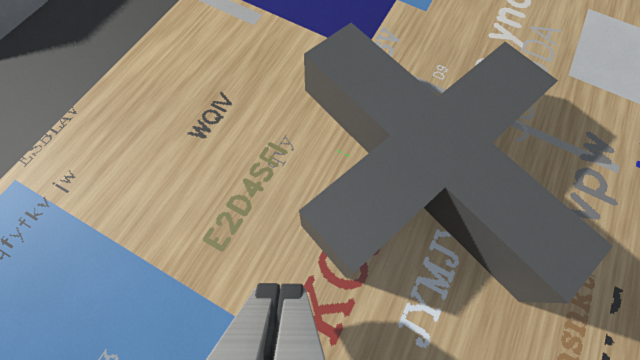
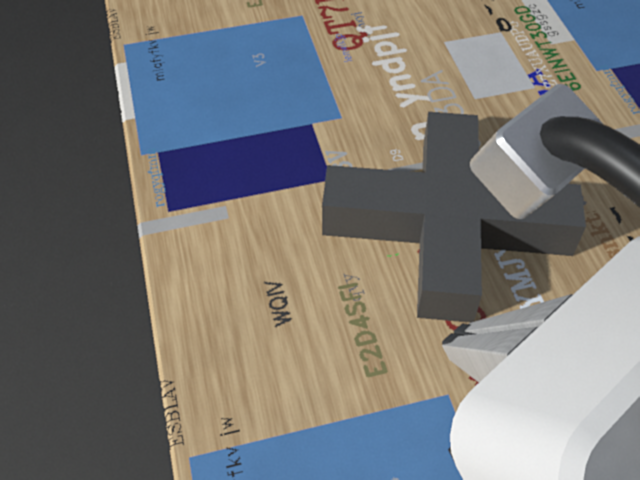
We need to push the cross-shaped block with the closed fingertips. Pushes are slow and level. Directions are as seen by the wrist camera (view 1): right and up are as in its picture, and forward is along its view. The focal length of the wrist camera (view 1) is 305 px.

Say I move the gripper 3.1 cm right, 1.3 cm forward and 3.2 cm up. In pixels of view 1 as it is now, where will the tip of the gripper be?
[369, 196]

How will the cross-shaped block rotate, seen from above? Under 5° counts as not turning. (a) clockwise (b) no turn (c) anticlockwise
b
